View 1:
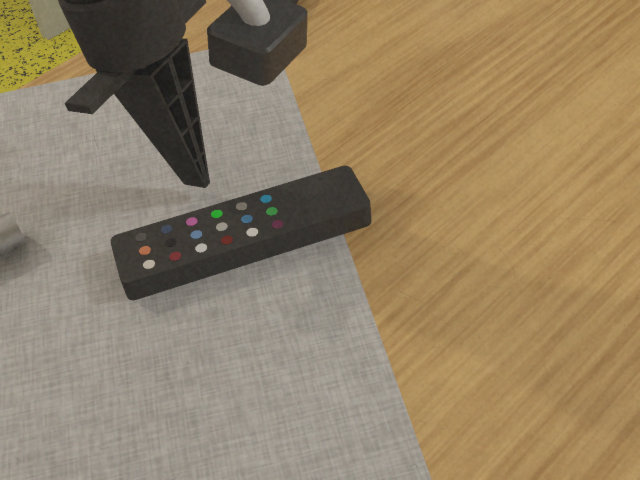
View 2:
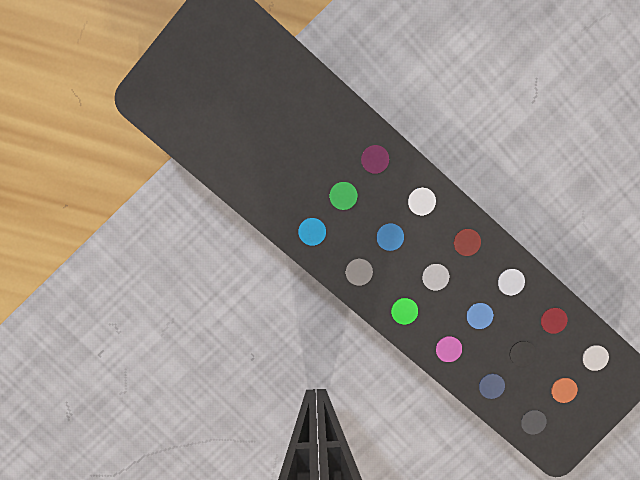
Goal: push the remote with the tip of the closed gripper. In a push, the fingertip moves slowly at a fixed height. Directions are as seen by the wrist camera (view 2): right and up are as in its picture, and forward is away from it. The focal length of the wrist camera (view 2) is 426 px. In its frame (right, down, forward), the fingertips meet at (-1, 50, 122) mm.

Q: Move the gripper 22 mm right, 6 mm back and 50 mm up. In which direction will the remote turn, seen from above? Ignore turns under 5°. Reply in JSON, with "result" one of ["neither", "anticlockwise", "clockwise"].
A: {"result": "neither"}

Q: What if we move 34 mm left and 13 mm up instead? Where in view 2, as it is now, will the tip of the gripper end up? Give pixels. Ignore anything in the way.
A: (199, 368)
